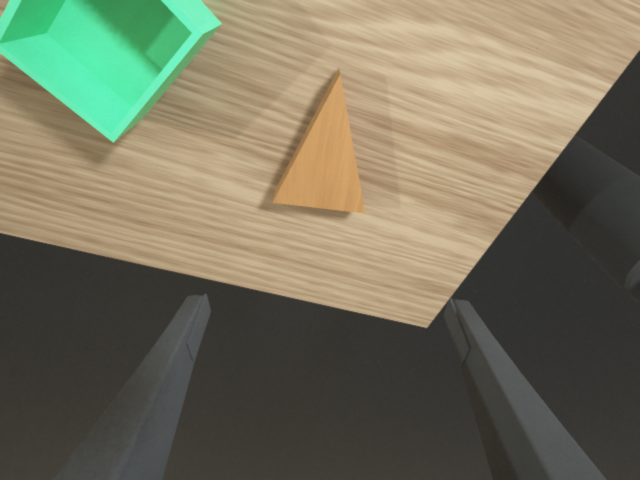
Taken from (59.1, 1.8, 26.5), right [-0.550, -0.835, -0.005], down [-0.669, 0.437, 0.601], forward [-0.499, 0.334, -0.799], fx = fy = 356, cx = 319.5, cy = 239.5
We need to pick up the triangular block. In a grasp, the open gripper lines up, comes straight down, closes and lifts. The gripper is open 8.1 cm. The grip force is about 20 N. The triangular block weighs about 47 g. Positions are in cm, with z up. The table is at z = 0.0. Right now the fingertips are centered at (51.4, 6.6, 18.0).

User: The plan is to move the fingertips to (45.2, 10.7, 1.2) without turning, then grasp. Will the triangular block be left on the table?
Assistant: Yes

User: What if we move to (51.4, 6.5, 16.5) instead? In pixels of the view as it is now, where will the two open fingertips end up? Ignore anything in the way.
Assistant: (220, 272) and (435, 275)

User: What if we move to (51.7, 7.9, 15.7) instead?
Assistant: (193, 268) and (395, 271)

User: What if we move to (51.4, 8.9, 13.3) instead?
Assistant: (198, 246) and (370, 249)

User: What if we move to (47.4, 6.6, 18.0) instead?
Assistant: (280, 361) and (483, 364)

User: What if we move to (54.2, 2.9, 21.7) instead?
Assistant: (198, 288) and (630, 295)

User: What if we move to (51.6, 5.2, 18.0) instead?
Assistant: (236, 284) and (483, 288)

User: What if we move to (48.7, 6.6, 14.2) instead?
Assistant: (270, 274) and (444, 277)
